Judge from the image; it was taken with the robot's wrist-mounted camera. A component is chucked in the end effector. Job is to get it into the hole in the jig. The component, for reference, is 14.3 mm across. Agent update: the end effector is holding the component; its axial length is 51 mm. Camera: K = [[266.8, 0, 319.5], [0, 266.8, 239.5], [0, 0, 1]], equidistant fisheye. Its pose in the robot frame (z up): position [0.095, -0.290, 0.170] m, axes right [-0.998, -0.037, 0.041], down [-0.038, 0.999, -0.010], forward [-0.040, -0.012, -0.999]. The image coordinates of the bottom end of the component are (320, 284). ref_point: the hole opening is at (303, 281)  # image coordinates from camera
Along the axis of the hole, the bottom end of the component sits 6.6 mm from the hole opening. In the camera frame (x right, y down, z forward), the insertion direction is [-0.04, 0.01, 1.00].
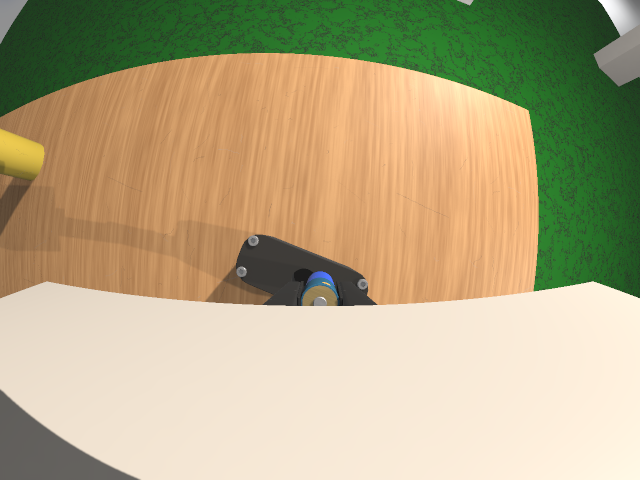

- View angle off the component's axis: 8°

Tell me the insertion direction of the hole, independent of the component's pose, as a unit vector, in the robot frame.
[0.00, 0.00, -1.00]
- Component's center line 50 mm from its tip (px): (319, 303)

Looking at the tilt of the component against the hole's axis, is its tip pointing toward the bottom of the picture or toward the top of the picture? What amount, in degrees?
Down, 1°
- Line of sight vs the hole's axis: 8°
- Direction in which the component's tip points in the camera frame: [0.00, 0.03, 1.00]

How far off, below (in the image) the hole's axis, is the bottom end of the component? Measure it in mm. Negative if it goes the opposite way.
0.7
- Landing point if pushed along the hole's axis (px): (319, 282)

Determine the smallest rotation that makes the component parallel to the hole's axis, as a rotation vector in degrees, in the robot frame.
[-1, -3, 0]

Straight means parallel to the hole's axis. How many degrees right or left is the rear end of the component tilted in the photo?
2° left.

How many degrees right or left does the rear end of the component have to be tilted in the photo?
2° right.
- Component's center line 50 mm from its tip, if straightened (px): (325, 305)

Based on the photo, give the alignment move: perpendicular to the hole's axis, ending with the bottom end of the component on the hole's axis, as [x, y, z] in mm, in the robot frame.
[9.2, -0.3, 0.0]

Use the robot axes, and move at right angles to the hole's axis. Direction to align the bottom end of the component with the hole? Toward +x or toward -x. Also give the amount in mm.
+x, 9.2 mm
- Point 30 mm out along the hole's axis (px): (302, 290)
